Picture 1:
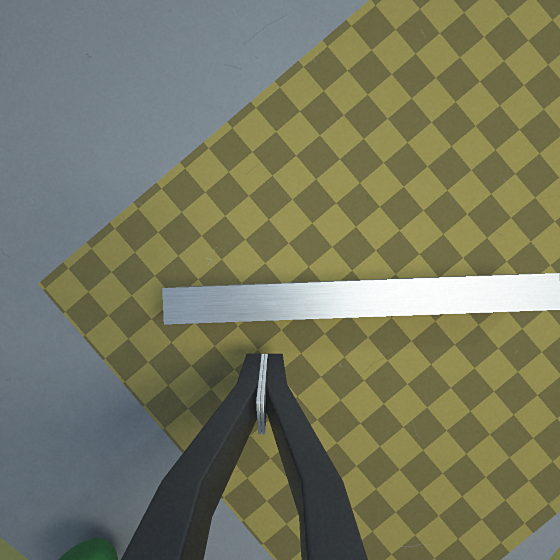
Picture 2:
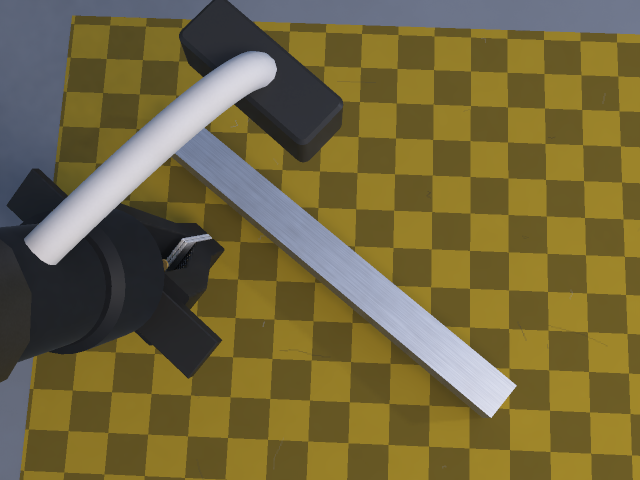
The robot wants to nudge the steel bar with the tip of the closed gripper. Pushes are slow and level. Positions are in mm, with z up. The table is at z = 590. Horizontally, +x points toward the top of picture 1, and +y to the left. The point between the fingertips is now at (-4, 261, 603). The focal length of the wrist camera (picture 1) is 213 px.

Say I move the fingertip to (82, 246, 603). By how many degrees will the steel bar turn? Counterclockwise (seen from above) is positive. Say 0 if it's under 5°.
-31

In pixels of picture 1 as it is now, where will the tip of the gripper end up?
(287, 230)

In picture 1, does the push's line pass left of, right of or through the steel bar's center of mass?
Left of it

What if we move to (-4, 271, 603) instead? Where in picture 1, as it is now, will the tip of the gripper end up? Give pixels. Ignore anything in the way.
(249, 368)
